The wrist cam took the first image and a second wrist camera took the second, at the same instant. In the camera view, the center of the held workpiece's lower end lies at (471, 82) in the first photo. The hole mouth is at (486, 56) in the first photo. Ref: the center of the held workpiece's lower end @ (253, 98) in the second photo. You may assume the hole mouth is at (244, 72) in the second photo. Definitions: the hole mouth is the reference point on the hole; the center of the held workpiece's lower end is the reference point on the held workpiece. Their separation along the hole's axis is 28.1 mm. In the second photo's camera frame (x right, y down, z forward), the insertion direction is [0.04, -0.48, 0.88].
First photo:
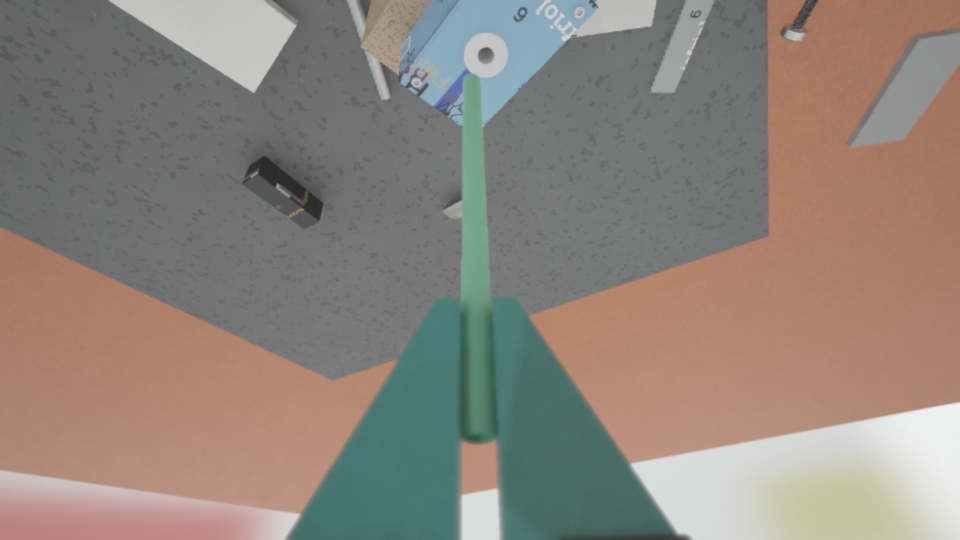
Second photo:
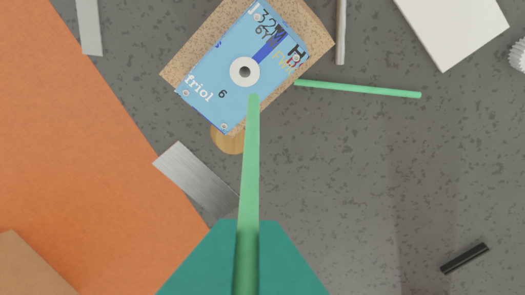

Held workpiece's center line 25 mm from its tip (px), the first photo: (472, 121)
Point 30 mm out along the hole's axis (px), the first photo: (492, 97)
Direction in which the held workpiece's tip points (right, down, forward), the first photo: [-0.02, -0.77, 0.64]
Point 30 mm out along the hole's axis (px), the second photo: (239, 89)
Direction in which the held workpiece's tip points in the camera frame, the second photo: [0.00, -0.51, 0.86]
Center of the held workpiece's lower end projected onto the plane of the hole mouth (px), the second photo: (256, 81)
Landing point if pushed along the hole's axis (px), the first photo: (467, 44)
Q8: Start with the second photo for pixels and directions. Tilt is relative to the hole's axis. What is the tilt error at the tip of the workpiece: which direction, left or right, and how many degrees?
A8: Left, 3°
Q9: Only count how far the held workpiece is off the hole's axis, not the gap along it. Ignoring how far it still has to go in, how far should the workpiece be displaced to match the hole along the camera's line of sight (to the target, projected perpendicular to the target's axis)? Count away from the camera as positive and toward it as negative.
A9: -3.6 mm
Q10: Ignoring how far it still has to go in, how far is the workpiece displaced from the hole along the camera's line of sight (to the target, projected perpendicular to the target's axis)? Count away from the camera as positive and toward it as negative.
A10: +3.6 mm
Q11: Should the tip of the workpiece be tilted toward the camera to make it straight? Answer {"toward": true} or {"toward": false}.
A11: {"toward": false}
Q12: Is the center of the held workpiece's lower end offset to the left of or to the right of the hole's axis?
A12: Right
